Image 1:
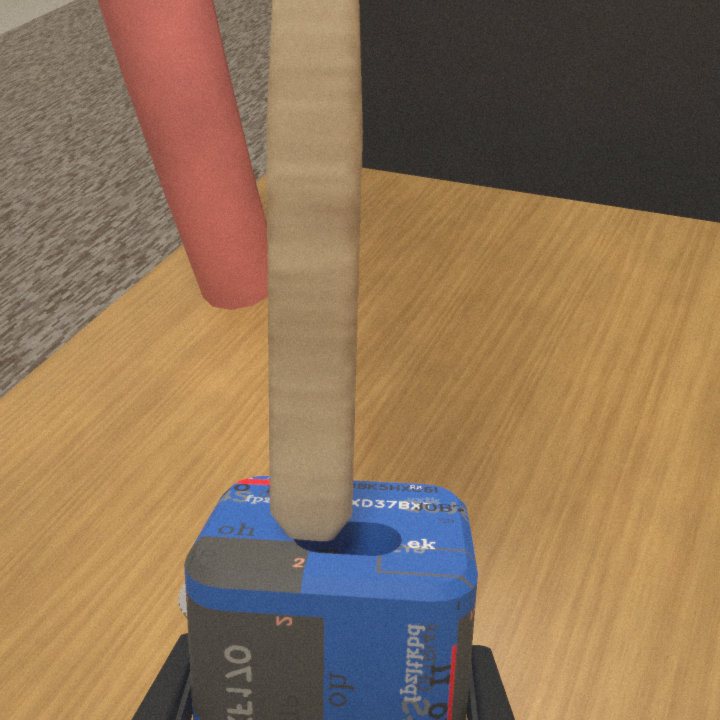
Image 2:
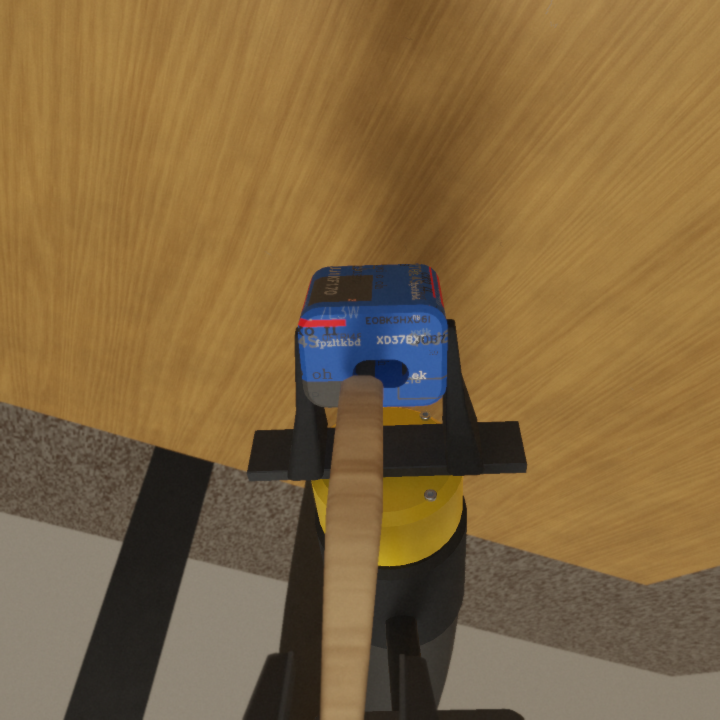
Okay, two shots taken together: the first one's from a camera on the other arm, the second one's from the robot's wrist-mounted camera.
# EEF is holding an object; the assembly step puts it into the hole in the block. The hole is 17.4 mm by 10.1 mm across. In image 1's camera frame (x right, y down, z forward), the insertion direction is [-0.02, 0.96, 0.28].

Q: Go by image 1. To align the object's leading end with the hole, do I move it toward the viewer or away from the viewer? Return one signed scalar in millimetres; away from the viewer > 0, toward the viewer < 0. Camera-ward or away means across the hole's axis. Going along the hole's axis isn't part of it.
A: 0.8
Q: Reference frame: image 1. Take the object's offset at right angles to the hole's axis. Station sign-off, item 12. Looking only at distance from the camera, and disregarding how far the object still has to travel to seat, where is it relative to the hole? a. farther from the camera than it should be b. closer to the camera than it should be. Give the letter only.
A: b
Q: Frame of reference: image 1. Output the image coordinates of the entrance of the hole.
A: [347, 537]
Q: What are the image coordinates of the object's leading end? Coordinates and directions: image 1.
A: [310, 534]
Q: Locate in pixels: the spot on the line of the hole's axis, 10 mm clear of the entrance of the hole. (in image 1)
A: [348, 480]
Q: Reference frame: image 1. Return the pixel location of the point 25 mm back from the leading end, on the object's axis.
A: [312, 384]
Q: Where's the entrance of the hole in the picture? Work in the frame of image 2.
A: [380, 374]
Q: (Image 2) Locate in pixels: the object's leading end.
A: [362, 380]
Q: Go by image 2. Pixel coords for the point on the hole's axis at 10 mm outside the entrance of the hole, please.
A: [380, 390]
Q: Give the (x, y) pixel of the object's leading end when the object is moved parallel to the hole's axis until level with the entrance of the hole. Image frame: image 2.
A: [362, 378]
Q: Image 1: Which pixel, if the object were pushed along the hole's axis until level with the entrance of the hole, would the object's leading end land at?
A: [310, 539]
